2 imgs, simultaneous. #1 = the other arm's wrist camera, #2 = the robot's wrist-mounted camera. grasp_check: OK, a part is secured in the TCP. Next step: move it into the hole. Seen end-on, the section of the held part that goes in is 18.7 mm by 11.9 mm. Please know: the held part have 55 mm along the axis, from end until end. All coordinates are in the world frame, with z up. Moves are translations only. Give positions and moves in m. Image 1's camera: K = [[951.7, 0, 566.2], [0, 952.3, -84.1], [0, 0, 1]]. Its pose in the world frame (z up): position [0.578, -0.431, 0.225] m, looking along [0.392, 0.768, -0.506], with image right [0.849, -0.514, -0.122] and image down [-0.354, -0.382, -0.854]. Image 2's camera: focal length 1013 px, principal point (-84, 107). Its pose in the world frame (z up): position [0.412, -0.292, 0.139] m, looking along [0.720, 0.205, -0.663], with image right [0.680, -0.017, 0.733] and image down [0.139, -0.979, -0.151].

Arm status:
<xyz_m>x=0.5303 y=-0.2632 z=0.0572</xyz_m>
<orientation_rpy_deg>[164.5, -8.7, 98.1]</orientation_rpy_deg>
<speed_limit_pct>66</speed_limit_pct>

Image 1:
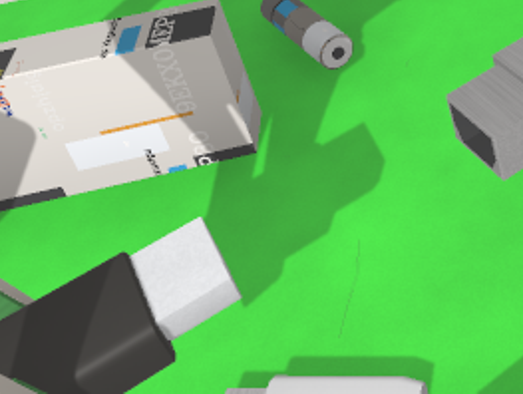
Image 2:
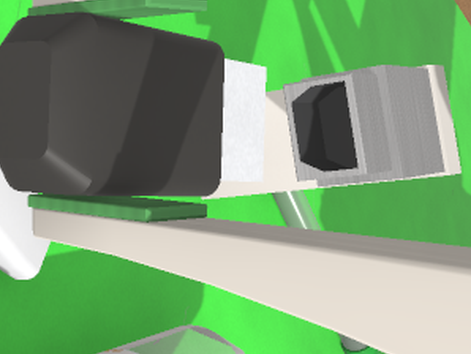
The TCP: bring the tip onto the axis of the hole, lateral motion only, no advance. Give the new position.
x=0.5304 y=-0.2636 z=0.0484
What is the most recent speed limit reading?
66%
